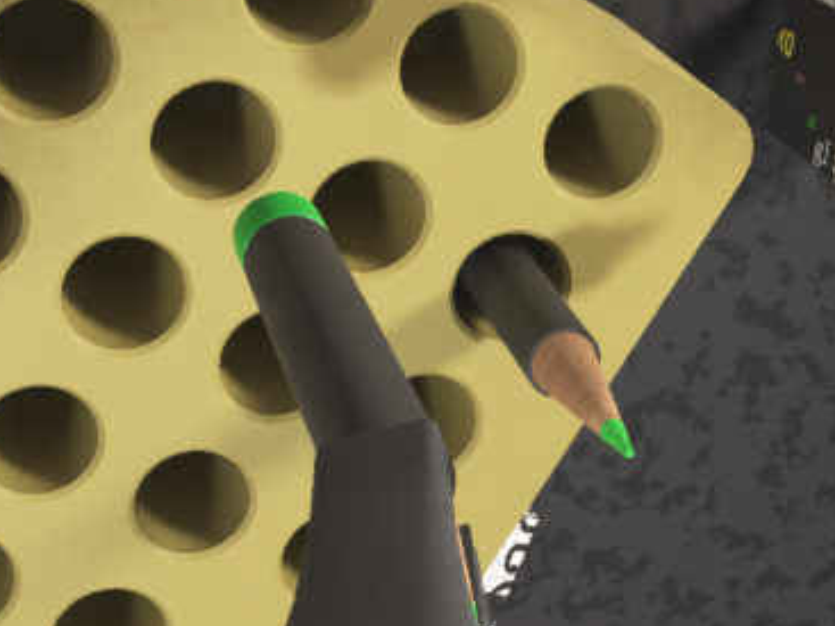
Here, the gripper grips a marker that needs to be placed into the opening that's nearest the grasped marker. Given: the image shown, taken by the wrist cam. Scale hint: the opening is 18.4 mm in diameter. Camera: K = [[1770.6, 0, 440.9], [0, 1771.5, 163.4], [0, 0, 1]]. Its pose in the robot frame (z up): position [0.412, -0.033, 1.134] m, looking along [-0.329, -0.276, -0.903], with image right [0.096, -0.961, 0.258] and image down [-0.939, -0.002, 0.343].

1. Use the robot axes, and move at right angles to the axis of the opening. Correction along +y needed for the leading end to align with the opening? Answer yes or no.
yes
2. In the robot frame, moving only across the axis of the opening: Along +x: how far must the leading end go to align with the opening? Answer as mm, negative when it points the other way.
-3.1
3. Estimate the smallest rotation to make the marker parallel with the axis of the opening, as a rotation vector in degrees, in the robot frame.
[0, 0, 0]
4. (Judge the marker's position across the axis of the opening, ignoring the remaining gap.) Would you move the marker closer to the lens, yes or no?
No
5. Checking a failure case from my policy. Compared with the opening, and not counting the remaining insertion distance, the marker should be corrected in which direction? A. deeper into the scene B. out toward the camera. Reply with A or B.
A
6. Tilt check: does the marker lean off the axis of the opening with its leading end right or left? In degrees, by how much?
0°
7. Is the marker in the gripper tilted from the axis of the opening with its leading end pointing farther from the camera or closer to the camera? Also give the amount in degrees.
0°
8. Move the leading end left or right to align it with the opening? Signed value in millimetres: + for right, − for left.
-2.8
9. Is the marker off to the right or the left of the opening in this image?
The right
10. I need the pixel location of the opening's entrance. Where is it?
(214, 143)
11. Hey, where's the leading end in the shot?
(276, 230)
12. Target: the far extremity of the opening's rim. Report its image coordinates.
(238, 196)
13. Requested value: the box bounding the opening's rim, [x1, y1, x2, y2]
[151, 83, 276, 202]
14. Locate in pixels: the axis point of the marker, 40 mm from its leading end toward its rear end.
(345, 377)
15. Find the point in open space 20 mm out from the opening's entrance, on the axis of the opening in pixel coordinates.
(235, 192)
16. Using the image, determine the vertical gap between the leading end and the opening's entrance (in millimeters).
41.3 mm
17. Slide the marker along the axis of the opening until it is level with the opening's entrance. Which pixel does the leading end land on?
(226, 123)
